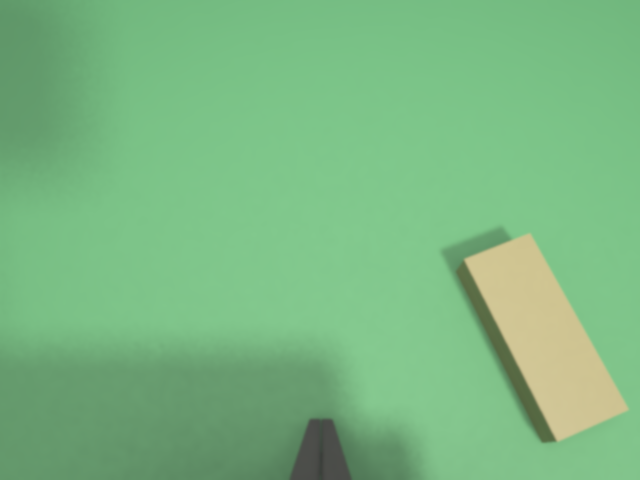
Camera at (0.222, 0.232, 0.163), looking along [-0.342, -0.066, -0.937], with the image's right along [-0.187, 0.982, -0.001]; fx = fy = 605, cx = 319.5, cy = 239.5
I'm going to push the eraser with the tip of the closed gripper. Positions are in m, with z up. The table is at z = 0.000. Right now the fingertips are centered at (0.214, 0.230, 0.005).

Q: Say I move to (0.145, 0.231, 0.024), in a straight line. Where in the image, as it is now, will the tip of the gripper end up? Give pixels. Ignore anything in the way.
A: (372, 151)

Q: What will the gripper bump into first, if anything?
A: Nothing
